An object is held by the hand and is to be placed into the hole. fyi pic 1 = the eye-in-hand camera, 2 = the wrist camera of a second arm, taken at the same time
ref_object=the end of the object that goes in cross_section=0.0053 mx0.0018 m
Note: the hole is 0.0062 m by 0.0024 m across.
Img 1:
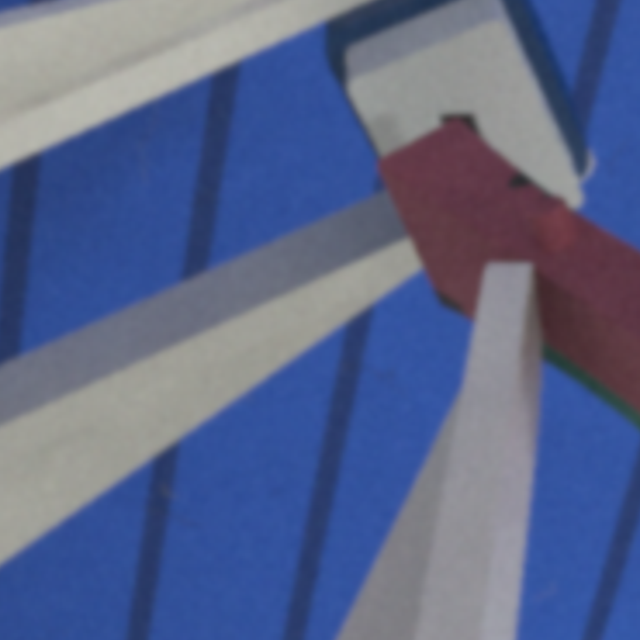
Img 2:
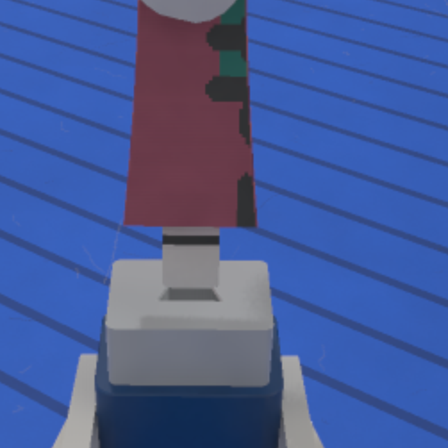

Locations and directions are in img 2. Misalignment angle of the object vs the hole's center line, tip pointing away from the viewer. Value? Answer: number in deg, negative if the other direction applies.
-21

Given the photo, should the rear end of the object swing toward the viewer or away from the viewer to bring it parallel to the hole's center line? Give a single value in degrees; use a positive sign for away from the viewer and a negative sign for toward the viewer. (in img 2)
-21

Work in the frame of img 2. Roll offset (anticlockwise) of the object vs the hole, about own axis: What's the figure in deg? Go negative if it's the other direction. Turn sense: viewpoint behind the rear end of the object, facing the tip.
-3

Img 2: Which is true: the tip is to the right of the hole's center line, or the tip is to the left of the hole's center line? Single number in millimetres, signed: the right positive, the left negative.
+0.1

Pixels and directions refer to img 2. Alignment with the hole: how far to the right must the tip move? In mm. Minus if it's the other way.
-0.1

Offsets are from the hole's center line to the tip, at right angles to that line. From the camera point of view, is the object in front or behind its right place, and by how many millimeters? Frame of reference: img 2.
In front, 4.4 mm

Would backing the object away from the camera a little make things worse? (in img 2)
No
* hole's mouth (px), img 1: (468, 145)
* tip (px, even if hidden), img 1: (417, 192)
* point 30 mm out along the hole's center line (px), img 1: (504, 342)
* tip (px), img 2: (191, 284)
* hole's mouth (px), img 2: (189, 293)
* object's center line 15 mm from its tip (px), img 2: (192, 121)
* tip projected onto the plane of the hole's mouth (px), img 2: (190, 318)
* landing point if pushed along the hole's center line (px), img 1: (415, 169)
